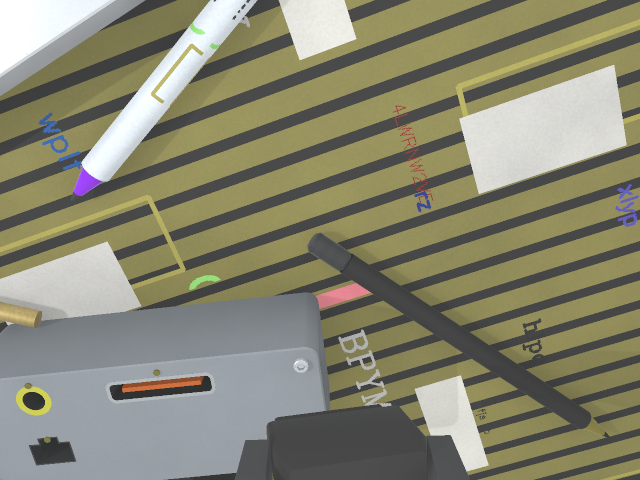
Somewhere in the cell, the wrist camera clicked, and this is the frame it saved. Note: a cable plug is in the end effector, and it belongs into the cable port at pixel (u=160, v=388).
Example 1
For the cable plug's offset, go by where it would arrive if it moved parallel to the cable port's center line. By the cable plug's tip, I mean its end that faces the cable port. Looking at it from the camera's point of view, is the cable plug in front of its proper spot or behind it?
front
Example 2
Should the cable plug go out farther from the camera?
Yes
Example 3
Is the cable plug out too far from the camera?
No
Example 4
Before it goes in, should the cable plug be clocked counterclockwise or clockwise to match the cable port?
counterclockwise
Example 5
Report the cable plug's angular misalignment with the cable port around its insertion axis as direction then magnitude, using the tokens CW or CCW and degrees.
CW 5
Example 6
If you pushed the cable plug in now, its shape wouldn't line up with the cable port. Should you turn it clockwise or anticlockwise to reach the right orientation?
Turn it anticlockwise.
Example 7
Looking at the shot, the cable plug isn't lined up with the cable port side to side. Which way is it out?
Right
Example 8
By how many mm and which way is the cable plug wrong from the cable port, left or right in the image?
48.4 mm right
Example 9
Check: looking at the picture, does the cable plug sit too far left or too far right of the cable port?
Too far right
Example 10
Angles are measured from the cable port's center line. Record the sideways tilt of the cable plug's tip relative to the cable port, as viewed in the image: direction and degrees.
Left, 7°
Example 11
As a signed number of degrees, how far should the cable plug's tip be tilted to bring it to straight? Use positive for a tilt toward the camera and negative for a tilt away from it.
+17°
